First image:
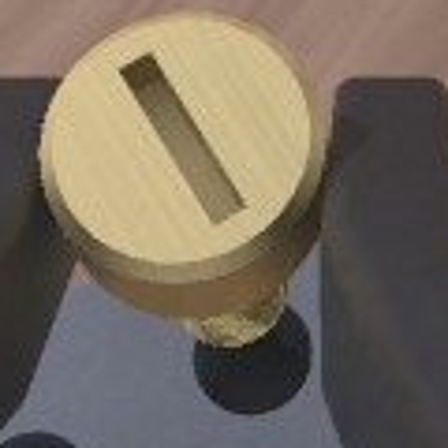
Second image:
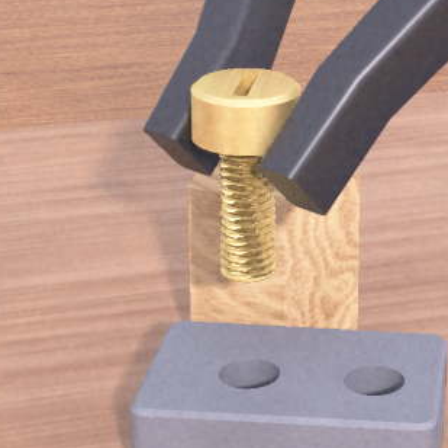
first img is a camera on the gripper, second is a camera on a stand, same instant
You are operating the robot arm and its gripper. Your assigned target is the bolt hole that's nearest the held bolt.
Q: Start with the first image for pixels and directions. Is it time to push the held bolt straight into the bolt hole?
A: Yes. It's lined up and straight, so push it straight in.
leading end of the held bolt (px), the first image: [231, 289]
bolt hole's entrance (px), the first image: [252, 354]
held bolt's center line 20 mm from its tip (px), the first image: [206, 214]
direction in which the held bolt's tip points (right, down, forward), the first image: [0.00, 0.50, 0.87]
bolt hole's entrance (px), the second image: [249, 373]
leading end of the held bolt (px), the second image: [248, 271]
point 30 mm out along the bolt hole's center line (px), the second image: [247, 226]
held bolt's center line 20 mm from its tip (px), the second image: [247, 169]
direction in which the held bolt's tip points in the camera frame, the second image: [-0.05, 0.93, 0.36]
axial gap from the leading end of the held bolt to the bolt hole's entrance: 21 mm
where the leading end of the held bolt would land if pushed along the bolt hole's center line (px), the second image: [249, 374]
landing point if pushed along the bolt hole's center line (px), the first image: [251, 352]
